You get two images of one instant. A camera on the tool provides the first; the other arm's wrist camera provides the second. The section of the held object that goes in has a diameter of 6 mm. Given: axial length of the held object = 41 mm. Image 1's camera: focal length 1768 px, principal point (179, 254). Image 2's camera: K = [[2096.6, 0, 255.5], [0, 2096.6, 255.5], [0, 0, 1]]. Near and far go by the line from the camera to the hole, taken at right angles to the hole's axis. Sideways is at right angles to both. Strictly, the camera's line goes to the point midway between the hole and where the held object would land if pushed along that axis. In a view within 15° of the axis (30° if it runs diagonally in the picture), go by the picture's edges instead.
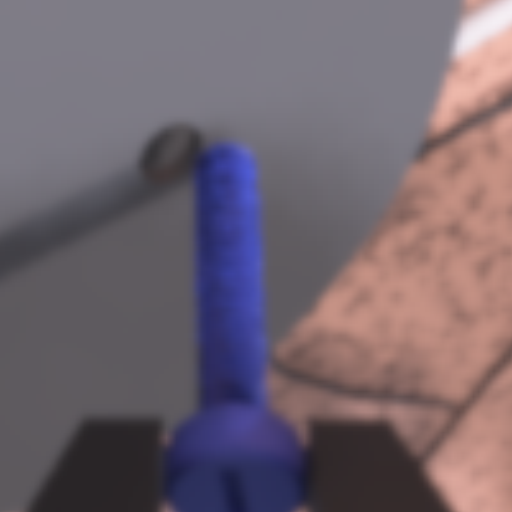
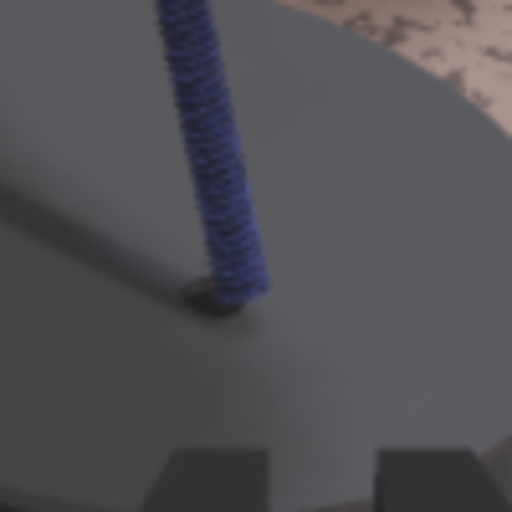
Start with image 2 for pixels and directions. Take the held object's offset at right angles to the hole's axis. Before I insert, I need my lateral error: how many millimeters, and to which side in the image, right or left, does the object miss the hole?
3.0 mm, right
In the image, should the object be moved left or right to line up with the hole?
Left
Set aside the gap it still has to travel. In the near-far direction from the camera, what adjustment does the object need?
Move it farther from the camera.
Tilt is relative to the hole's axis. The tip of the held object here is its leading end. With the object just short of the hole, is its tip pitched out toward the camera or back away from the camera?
Out toward the camera
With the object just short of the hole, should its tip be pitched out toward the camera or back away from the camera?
Back away from the camera
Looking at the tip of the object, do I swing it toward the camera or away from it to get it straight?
Away
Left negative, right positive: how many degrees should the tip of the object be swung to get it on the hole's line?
-23°
